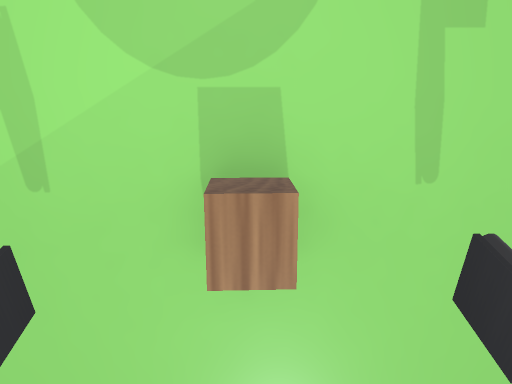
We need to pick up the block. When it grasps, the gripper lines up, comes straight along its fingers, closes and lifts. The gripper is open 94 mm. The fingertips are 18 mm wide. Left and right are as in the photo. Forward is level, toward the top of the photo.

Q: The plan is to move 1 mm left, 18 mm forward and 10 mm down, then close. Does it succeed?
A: Yes
